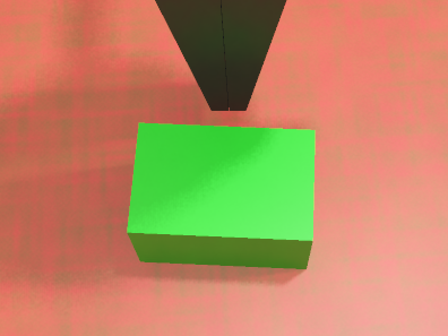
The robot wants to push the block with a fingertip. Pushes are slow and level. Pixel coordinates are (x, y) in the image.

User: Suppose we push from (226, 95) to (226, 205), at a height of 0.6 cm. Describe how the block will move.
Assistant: It slides along with almost no turn.
